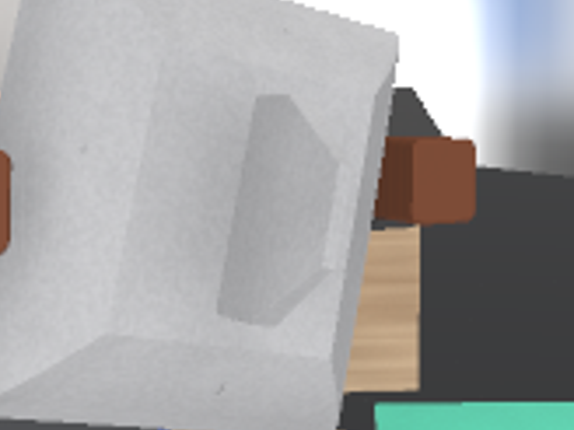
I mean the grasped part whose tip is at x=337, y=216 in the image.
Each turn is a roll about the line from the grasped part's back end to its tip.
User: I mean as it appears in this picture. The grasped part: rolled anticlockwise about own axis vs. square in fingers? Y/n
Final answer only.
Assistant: no
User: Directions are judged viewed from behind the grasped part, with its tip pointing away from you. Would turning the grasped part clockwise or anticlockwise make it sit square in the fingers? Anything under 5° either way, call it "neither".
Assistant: clockwise
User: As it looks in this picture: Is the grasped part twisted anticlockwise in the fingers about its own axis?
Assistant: no
